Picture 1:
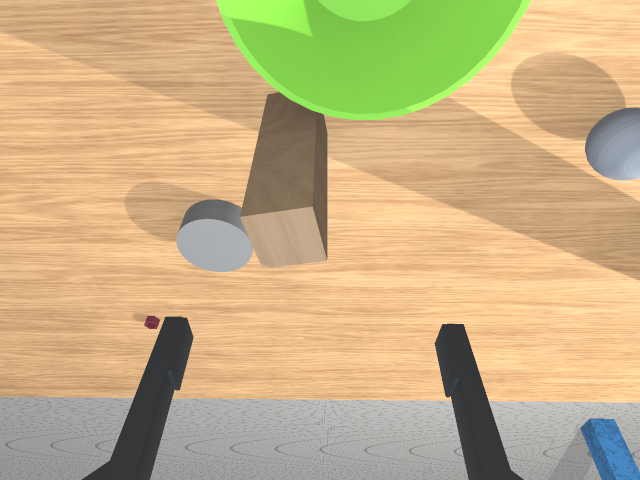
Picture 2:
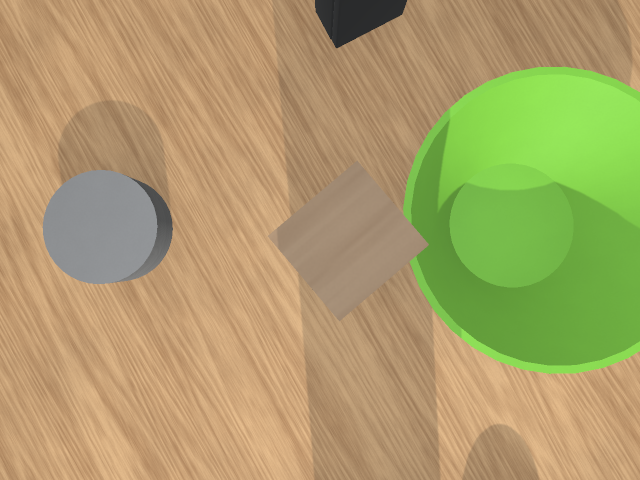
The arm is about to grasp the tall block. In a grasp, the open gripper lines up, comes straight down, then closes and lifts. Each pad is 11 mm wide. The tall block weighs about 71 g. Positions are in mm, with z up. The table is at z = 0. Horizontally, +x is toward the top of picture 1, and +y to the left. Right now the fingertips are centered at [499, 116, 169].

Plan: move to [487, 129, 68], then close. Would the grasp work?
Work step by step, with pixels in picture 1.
Open fingertips: [215, 173] and [372, 177]
Their height above the table: 68 mm
Way in: clear.
The fingers overlap it by 46 mm from their tips.
Width at the pads: 33 mm
Once gripped, the pads press on it about 10° from head-on.
Weight: about 71 g
Center of mass: [293, 166], 2 mm horizontally from the middle of where it's gripped
The pads can hold that.
Answer: Yes
